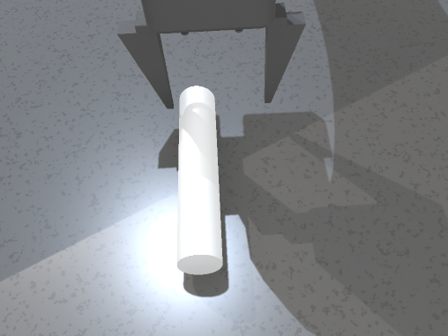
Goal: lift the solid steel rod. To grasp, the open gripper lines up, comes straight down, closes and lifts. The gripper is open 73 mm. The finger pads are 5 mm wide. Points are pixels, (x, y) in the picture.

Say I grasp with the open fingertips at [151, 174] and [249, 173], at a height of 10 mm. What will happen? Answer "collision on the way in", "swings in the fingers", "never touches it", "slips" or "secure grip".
secure grip
